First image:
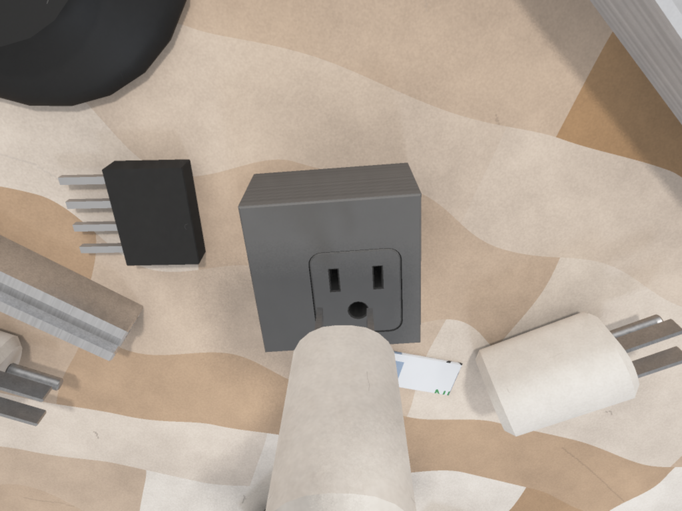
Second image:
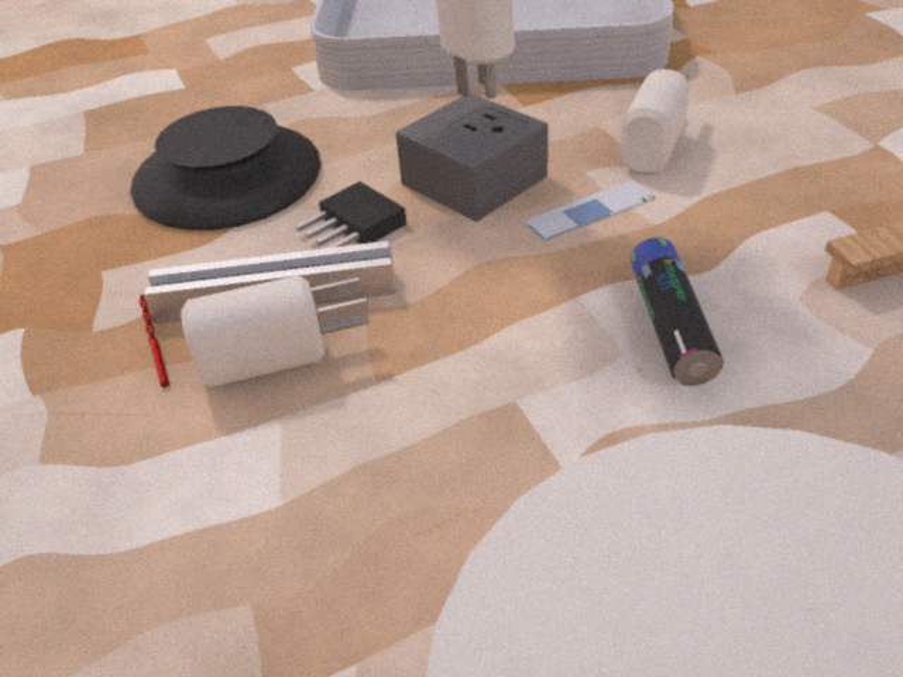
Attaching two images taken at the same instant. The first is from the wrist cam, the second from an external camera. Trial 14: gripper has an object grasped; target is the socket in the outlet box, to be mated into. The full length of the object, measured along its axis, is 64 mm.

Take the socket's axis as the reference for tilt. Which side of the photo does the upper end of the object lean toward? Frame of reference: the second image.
The left.
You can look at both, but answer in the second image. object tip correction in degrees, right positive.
-3
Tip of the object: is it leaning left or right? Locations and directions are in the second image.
Right.
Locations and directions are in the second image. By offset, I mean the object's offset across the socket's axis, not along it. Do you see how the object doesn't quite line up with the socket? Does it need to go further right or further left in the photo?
It needs to go further right.
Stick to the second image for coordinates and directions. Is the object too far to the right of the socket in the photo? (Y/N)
N
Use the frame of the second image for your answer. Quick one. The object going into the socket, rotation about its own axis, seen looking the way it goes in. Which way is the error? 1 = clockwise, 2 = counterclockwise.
1
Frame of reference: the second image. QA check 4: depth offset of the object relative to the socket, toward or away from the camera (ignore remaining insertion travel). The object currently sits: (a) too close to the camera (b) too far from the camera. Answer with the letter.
a
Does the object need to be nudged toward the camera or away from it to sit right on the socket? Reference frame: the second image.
Away from it
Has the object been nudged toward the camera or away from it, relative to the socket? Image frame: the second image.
Toward it
